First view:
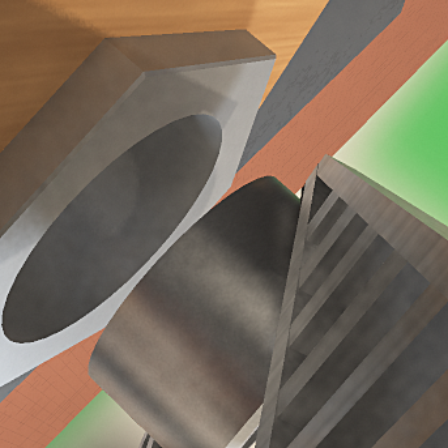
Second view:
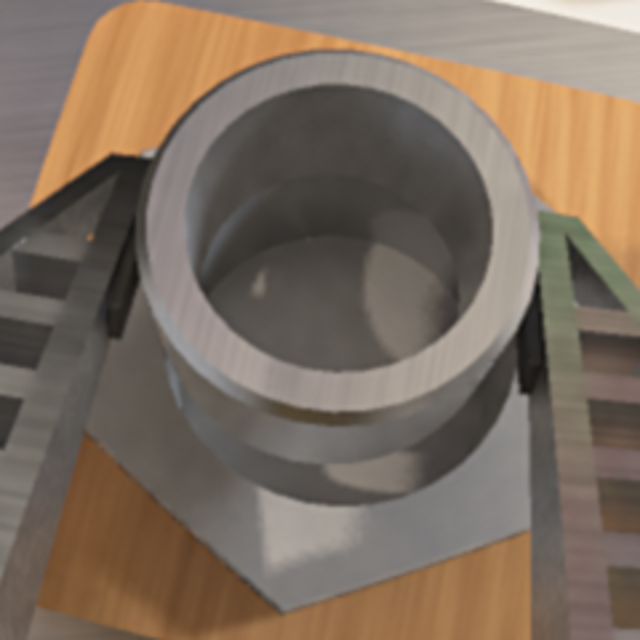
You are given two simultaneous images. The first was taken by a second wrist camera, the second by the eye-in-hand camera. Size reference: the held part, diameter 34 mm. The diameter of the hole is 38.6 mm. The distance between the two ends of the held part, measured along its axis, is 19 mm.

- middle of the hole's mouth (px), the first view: (120, 232)
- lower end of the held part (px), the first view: (188, 279)
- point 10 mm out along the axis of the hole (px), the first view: (175, 282)
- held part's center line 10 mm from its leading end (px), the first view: (246, 332)
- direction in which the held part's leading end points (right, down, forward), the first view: [-0.74, -0.65, 0.18]
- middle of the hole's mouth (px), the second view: (342, 328)
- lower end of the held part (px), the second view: (329, 293)
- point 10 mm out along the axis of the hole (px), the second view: (347, 300)
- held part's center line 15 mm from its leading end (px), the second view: (337, 240)
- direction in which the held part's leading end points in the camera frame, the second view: [-0.08, 0.44, 0.90]
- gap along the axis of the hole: 11 mm
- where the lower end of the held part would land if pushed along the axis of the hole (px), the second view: (325, 326)
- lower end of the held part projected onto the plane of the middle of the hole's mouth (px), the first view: (125, 222)
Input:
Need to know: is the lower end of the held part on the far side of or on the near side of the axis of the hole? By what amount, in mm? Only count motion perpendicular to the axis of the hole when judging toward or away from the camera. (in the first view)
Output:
near side, 1 mm
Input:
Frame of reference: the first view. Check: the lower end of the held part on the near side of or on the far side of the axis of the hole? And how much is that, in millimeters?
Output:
near side, 1 mm
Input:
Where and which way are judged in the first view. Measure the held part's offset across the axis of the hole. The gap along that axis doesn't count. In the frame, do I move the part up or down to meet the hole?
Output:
down
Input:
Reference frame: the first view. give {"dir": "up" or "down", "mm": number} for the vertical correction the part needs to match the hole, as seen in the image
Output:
{"dir": "down", "mm": 1}
